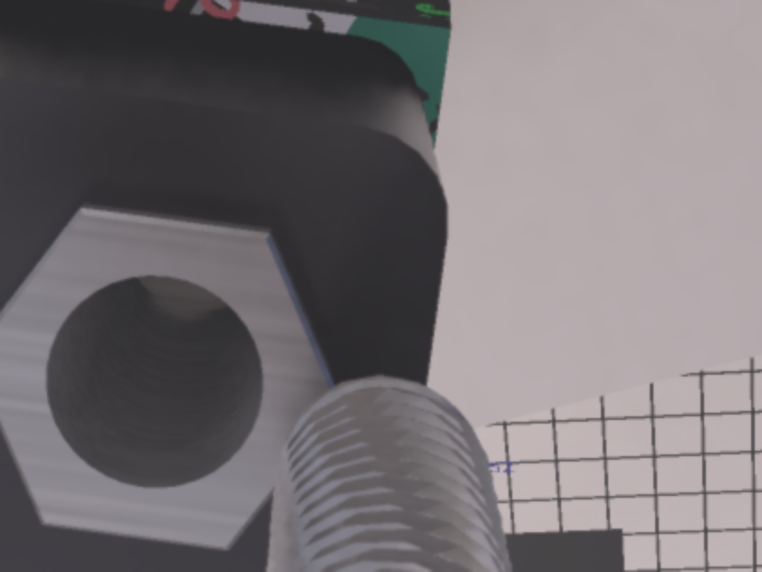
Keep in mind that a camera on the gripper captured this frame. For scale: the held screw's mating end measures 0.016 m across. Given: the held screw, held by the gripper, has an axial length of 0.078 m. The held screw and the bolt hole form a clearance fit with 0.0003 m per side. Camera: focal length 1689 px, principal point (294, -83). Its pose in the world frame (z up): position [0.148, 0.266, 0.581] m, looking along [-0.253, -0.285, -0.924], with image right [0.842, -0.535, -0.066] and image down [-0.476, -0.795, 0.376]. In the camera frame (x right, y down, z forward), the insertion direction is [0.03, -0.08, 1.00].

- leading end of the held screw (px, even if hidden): (382, 476)
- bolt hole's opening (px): (154, 382)
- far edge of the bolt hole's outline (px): (142, 487)
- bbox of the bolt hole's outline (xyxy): [45, 275, 263, 488]
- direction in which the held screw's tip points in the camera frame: [0.03, -0.08, 1.00]

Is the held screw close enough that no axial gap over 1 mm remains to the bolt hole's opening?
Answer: no
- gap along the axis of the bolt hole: 4 mm
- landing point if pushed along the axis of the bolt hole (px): (381, 455)
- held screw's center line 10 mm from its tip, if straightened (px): (386, 535)

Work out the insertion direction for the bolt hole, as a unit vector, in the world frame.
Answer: [-0.19, -0.24, -0.95]

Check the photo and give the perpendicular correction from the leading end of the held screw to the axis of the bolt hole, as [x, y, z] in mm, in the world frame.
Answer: [-11.9, 13.7, -1.0]

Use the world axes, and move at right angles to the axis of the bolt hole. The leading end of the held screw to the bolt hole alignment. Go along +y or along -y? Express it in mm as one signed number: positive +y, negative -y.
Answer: 14

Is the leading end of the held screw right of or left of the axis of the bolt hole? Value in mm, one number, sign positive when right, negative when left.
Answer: 18

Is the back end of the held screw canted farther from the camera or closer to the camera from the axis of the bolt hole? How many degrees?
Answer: 0 degrees

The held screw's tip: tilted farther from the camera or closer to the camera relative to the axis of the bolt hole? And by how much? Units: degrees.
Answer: 0 degrees

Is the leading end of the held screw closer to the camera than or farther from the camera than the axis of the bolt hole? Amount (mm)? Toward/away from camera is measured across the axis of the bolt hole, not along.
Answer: farther, 4 mm
